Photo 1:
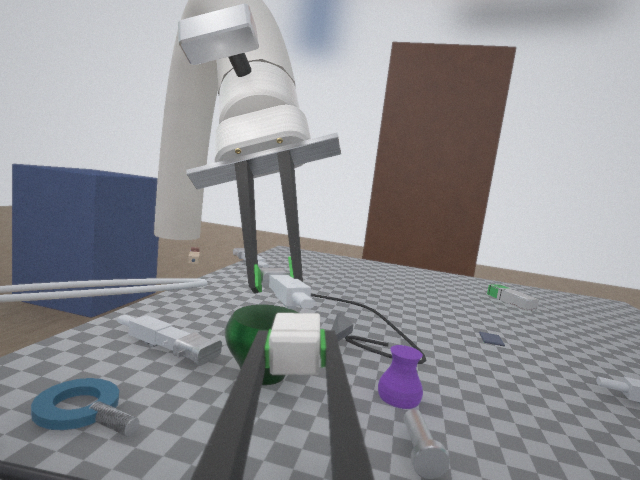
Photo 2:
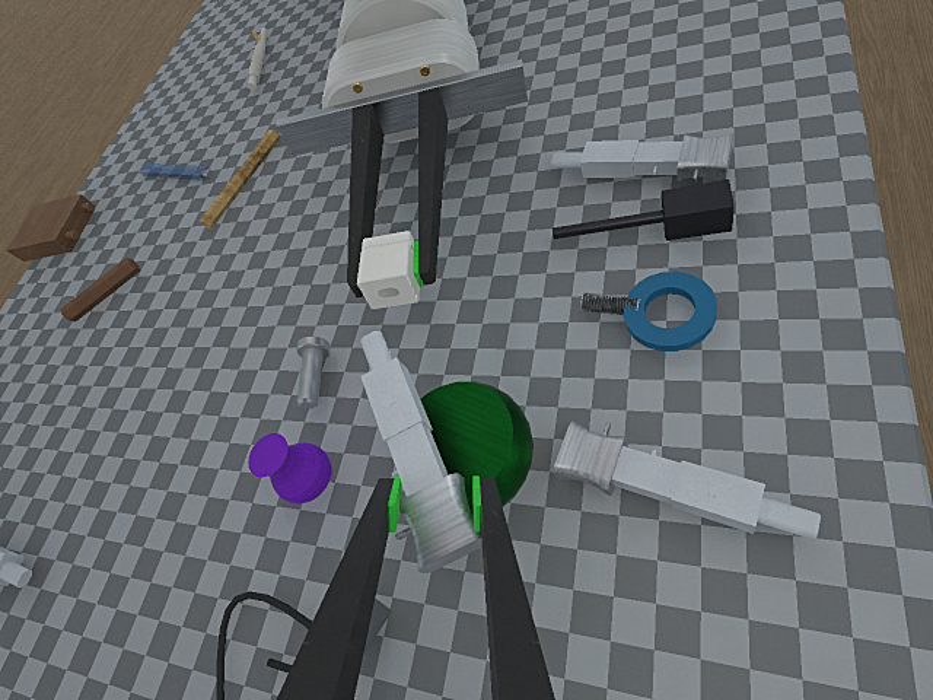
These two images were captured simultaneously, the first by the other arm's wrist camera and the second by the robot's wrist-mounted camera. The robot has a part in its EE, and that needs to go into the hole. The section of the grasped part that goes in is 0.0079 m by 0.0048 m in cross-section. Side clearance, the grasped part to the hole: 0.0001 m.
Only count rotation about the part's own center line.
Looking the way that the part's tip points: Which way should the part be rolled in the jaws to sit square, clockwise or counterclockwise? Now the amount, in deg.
Clockwise, 18°
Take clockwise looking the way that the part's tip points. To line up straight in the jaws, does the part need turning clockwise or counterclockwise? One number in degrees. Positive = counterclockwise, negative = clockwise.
-18
